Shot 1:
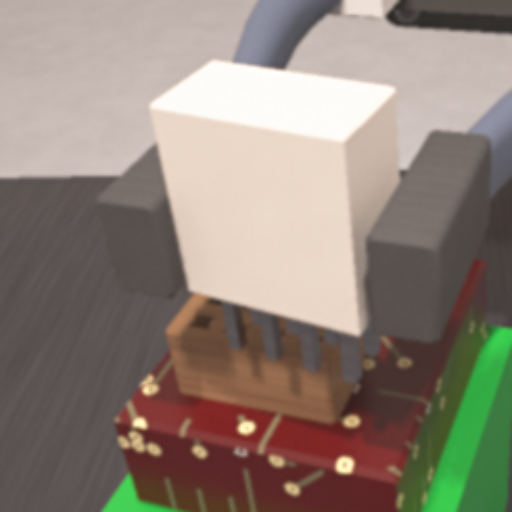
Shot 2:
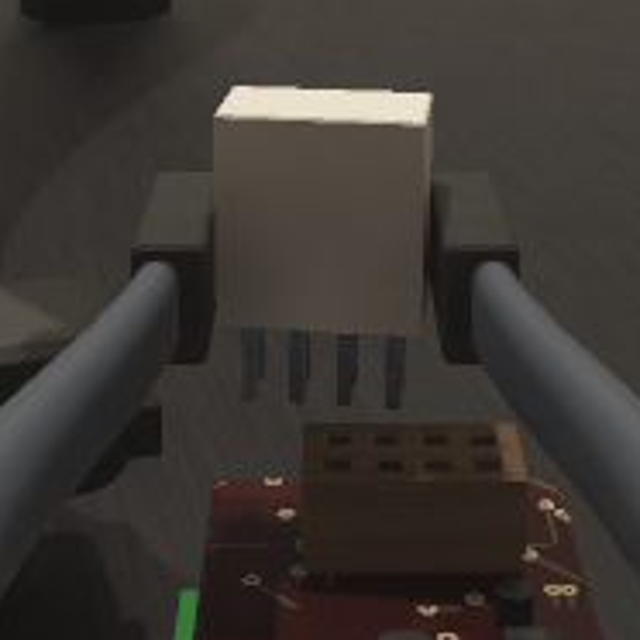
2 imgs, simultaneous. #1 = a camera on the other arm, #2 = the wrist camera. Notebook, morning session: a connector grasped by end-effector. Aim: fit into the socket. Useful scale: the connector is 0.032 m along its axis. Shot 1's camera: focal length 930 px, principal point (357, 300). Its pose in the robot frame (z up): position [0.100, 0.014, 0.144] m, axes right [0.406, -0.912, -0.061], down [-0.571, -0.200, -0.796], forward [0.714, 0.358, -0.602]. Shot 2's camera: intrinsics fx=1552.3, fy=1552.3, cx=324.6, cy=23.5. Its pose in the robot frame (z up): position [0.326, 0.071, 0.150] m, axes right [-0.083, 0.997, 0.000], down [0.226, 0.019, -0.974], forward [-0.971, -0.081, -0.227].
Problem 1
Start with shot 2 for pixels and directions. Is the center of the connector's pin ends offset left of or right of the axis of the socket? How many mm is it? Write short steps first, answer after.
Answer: Tip at (324, 390), socket at (411, 451)
Gap along the axis ≈ 3.0 mm
Pushed straight in, it lands at (324, 416)
Its miss has a component of 87.5 px left
Scale that way ≈ 9.47 px/mm
Offset = 87.5 / 9.47 = 9.2 mm
=> Left, 9.2 mm
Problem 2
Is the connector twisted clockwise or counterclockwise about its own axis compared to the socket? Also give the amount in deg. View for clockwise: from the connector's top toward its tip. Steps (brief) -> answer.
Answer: Across its tip, its midline runs from (247, 386) to (402, 395)
Matched to the socket, that would run from (246, 390) to (402, 391)
So it's rolled about 7° clockwise
=> Clockwise, 7 deg
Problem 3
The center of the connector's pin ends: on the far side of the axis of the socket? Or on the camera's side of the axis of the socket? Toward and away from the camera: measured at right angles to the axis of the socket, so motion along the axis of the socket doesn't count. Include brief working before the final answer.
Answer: Shot 2: tip at (324, 390), socket at (411, 451)
Shot 1: tip at (304, 348), socket at (263, 318)
Let g be the gap along the axis, d the offset away from shot 2's camera, and s the offset to the right in shot 2
s ≈ -9.2 mm
In shot 2 it looks 6.0 mm out along the axis: 0.88 g + 0.48 d + 0.02 s = 6.0
In shot 1 it looks -4.3 mm out along the axis: 0.79 g - 0.52 d + 0.31 s = -4.3
Solving: g = 3.0 mm, d = 7.4 mm
=> Far side
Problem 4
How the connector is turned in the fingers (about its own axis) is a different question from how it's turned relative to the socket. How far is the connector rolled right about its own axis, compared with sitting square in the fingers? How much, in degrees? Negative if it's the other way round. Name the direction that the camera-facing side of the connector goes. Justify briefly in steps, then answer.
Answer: Across its tip, its midline runs from (247, 386) to (402, 395)
Square in the fingers, that would run from (246, 390) to (402, 391)
So it's rolled about 7° left
=> -7
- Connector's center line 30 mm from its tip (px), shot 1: (274, 115)
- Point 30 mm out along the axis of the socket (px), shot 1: (230, 102)
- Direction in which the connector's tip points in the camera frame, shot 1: [0.06, 0.80, 0.60]
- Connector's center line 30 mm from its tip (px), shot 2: (325, 122)
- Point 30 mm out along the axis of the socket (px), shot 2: (415, 174)
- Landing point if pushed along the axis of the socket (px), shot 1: (307, 367)
